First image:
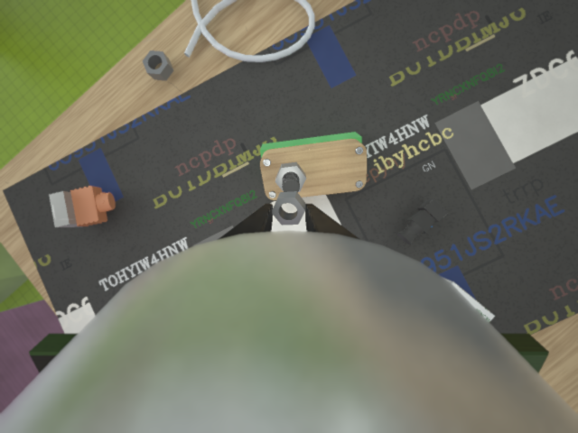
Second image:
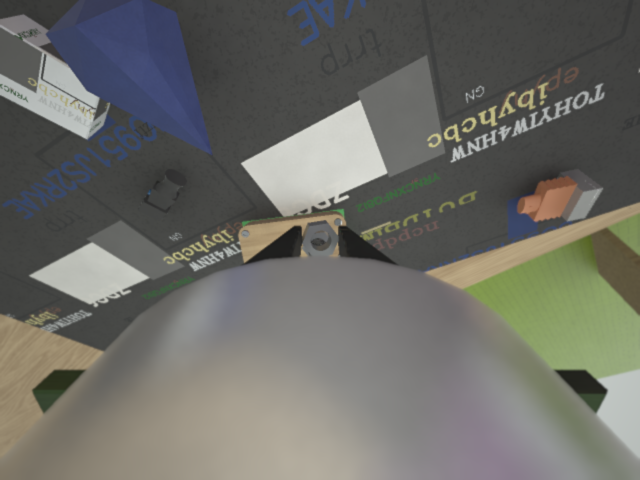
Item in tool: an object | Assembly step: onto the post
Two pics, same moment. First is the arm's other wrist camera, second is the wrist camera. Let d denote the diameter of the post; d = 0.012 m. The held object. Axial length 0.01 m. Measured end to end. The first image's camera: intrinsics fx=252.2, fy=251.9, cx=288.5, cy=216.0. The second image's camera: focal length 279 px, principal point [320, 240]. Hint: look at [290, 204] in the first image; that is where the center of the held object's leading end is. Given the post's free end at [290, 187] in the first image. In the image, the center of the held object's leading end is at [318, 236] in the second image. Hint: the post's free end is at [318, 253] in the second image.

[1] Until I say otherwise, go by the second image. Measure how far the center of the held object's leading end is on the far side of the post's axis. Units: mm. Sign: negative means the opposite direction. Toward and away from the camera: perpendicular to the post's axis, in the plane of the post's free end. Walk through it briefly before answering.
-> The second image: leading end at [318, 236], post at [318, 253]
The first image: leading end at [290, 204], post at [290, 187]
Let g be the gap along the axis, d the offset away from the second image's camera, and s the offset to the right in the second image
s ≈ 0.2 mm
In the second image it looks -10.5 mm out along the axis: 0.32 g + 0.95 d = -10.5
In the first image it looks 11.4 mm out along the axis: 0.37 g - 0.93 d - 0.04 s = 11.4
Solving: g = 1.7 mm, d = -11.6 mm
=> -11.6
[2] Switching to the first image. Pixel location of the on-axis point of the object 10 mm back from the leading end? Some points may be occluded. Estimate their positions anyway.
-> [288, 211]
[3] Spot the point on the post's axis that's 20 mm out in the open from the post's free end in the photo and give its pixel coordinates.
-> [291, 200]
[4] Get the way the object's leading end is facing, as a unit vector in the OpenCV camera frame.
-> [0.14, -0.47, 0.87]
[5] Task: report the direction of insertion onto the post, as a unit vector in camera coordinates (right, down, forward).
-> [0.00, -0.47, 0.88]
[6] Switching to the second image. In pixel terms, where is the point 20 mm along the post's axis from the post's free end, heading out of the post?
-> [317, 264]
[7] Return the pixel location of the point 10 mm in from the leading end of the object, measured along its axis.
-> [321, 240]
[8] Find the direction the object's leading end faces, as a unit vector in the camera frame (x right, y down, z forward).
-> [-0.14, -0.27, 0.95]
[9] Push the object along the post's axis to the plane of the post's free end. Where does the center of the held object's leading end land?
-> [318, 235]
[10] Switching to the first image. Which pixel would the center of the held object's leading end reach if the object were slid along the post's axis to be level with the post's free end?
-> [290, 203]
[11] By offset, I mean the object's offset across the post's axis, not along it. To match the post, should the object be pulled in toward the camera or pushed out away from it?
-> Pulled in
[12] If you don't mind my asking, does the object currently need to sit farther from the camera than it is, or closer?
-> closer
